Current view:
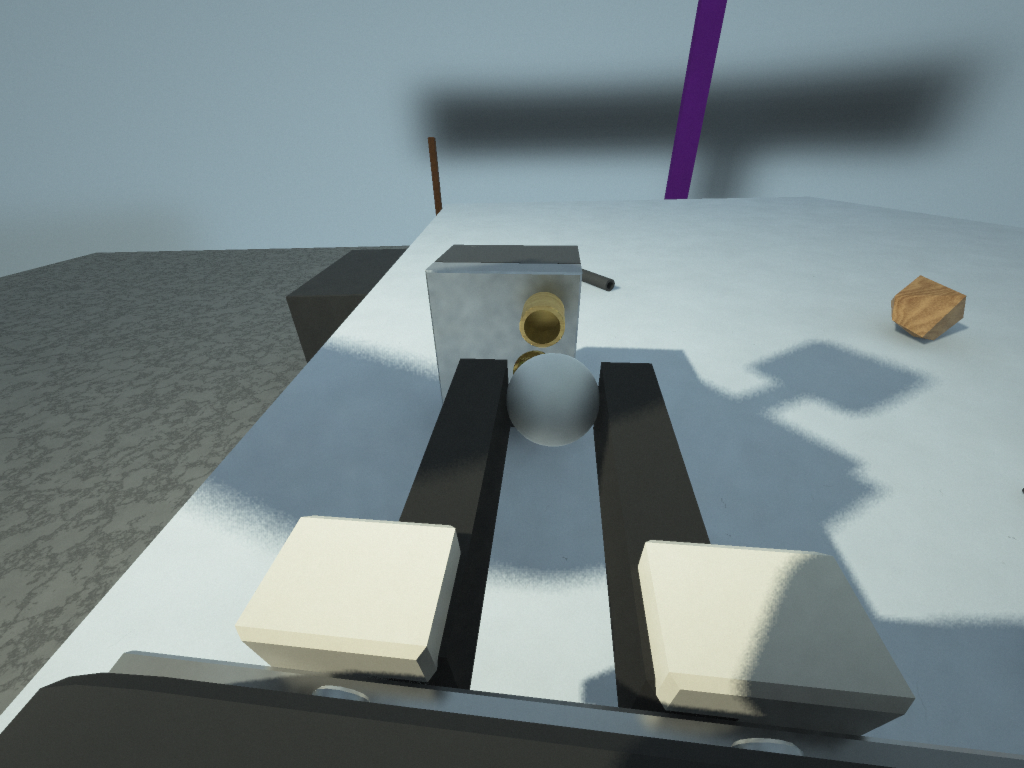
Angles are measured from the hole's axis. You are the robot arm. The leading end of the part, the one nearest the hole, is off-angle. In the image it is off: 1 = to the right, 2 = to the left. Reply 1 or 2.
2

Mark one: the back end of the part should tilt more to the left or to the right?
left

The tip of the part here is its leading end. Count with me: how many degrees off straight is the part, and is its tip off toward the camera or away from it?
16.3 degrees, away from the camera.

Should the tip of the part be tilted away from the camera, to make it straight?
No

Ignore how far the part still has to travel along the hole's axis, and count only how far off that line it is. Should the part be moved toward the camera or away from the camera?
away from the camera

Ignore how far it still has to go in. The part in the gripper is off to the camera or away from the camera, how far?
To the camera, 3.6 mm.

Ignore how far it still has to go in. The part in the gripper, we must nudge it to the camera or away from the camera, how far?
Away from the camera, 3.6 mm.

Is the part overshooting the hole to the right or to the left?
left
